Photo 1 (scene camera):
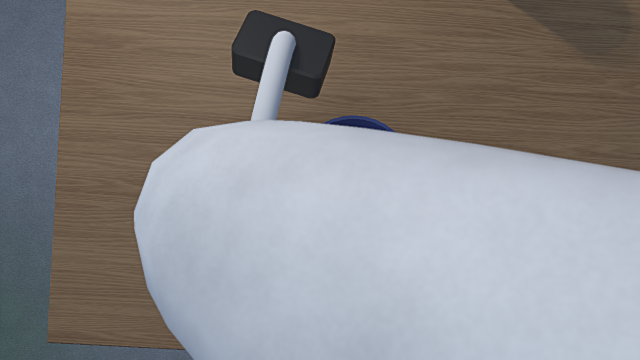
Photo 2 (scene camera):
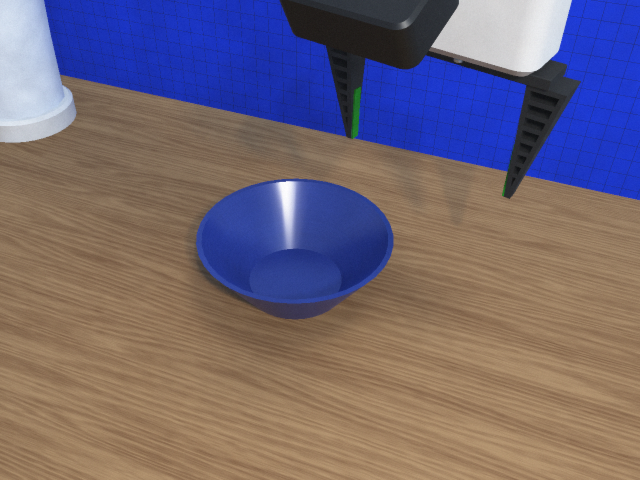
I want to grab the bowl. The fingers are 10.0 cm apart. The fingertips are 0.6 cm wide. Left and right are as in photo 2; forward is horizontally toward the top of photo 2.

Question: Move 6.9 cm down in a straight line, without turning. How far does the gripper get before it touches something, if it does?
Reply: All the way
